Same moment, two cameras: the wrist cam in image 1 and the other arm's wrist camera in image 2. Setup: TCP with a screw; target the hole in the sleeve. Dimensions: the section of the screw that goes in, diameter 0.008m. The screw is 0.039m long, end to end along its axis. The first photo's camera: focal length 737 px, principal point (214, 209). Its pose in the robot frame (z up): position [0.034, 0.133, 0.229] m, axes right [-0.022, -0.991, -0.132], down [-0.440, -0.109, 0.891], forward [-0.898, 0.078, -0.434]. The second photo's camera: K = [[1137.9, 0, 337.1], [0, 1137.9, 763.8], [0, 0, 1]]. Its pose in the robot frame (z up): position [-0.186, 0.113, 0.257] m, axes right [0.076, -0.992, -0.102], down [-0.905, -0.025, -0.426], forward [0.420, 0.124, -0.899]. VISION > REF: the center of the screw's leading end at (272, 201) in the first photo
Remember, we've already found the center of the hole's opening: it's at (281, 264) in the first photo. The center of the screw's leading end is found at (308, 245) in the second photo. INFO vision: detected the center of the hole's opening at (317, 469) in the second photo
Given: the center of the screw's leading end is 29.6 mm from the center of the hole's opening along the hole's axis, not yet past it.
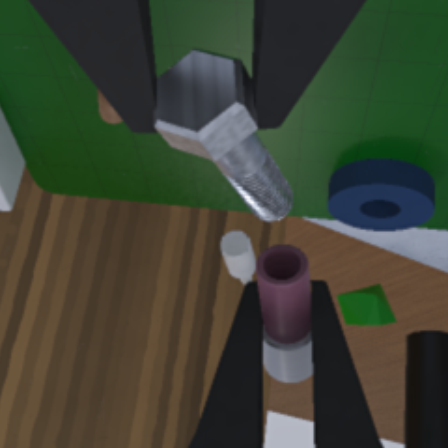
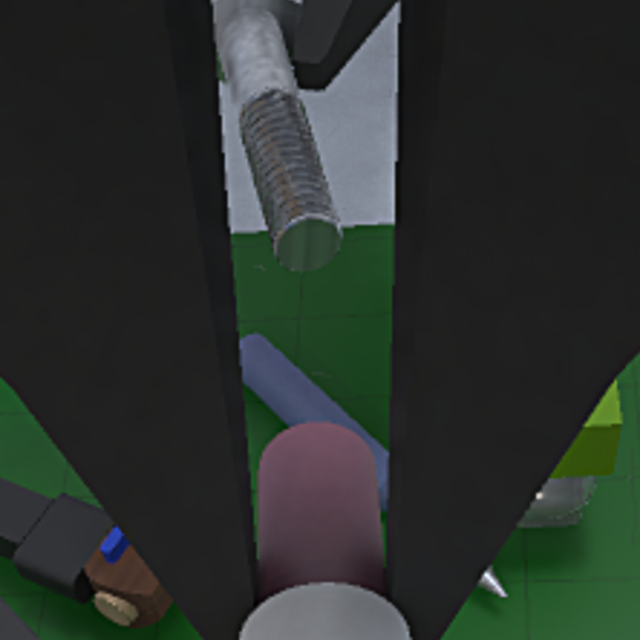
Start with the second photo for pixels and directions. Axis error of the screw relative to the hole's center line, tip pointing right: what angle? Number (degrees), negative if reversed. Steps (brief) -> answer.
Tip at (308, 245)
30 mm back along its center line: (253, 53)
If it were straight, that would be at (303, 128)
The difference has a component of 45.8 px left
At about 8.2 px/mm, that's 45.8 / 8.2 = 5.6 mm
Its tail end leans asin(5.6 / 30) = 11° that way, so its tip points right
Answer: 11
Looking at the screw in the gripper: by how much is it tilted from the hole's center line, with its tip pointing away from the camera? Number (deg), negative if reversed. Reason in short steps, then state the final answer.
Tip at (308, 245)
30 mm back along its center line: (253, 53)
If it were straight, that would be at (303, 128)
The difference has a component of 83.0 px towards the camera
At about 8.92 px/mm, that's 83.0 / 8.92 = 9.3 mm
Its tail end leans asin(9.3 / 30) = 18° that way, so its tip points away from the camera
Answer: 18
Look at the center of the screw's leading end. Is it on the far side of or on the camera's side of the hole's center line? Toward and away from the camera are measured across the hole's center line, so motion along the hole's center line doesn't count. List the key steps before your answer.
The second photo: tip at (308, 245), hole at (317, 469)
The first photo: tip at (272, 201), hole at (281, 264)
Let g be the gap along the axis, d the offset away from the second photo's camera, and s the offset to the right in the second photo
s ≈ 0.1 mm
In the second photo it looks 23.7 mm out along the axis: 0.6 g - 0.8 d = 23.7
In the first photo it looks 11.3 mm out along the axis: 0.59 g + 0.81 d - 0.08 s = 11.3
Solving: g = 29.5 mm, d = -7.5 mm
Answer: camera's side
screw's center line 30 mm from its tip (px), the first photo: (218, 123)
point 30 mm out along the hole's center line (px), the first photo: (272, 168)
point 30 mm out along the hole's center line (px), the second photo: (310, 308)
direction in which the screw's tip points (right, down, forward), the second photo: [0.23, 0.91, -0.34]
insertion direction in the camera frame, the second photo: [0.04, 0.78, -0.63]
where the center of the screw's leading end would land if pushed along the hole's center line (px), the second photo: (315, 402)
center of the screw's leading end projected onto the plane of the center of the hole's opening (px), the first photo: (281, 293)
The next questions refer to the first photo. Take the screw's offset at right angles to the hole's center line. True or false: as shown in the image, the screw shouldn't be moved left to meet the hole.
True
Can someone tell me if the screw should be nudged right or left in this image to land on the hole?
It should be nudged right.
